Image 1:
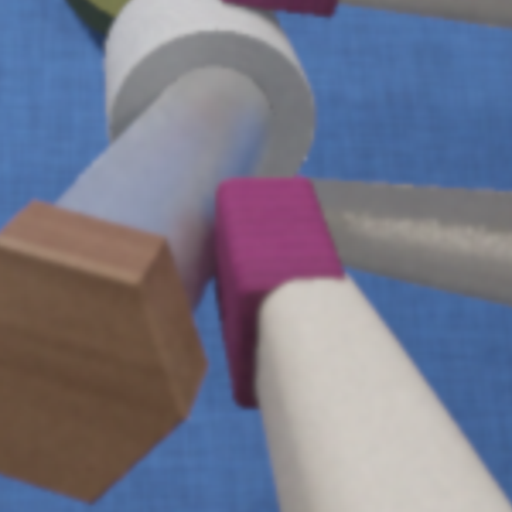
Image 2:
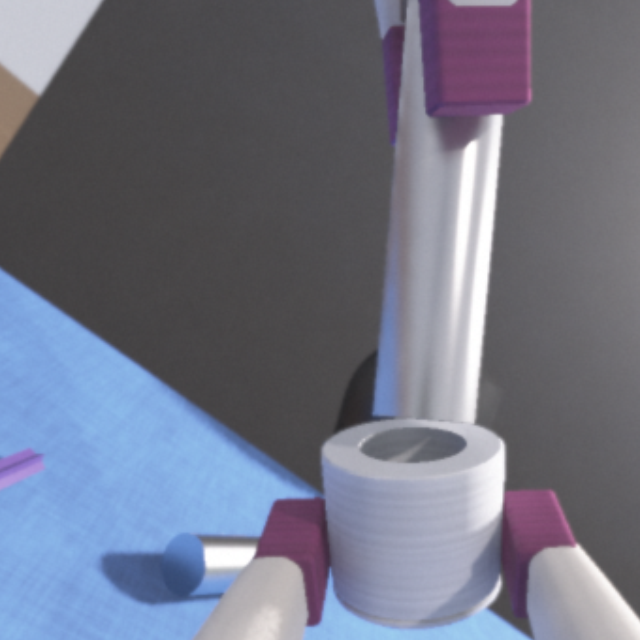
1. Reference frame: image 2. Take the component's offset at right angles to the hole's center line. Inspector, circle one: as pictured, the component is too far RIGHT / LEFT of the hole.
Right

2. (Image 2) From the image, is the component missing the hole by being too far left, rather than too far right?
No

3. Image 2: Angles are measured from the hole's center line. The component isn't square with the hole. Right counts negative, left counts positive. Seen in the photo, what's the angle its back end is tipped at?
-6°

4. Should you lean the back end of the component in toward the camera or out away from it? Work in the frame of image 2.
toward

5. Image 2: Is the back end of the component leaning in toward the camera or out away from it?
away

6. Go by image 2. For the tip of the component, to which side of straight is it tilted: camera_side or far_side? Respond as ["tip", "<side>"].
["tip", "camera_side"]
